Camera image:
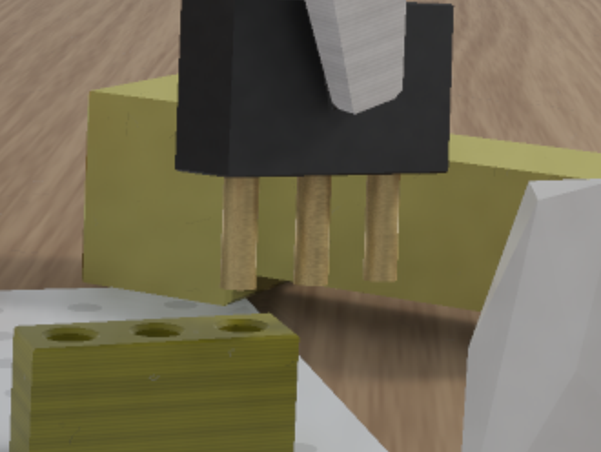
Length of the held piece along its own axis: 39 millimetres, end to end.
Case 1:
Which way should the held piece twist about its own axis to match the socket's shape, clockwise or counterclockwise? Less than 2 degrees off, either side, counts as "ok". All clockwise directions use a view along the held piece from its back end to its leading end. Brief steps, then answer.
Across its leading end, its midline runs from (224, 289) to (392, 279)
Matched to the socket, that would run from (211, 285) to (406, 282)
So it's rolled about 17° counterclockwise
Answer: Clockwise

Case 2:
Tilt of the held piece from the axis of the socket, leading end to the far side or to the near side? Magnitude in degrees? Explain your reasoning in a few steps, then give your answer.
Leading end at (310, 283)
30 mm back along its center line: (318, 66)
If it were straight, that would be at (320, 68)
The difference has a component of 3.7 px to the far side
At about 1.03 px/mm, that's 3.7 / 1.03 = 3.6 mm
Its back end leans asin(3.6 / 30) = 7° that way, so its leading end points to the near side
Answer: Near side, 7 degrees

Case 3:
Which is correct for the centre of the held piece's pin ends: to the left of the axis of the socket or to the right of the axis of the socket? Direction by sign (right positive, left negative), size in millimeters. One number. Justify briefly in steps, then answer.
Leading end at (310, 283), socket at (157, 329)
Gap along the axis ≈ 7.2 mm
Pushed straight in, it lands at (308, 335)
Its miss has a component of 151.1 px right
Scale that way ≈ 7.3 px/mm
Offset = 151.1 / 7.3 = 20.7 mm
Answer: 20.7

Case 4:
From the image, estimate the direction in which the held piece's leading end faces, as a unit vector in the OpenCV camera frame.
[-0.03, 1.00, -0.03]

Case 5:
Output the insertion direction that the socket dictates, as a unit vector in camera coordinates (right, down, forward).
[-0.05, 0.99, 0.09]

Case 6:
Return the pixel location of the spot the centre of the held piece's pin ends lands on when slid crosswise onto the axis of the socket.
(159, 278)

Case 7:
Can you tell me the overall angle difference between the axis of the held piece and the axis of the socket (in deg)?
7 degrees
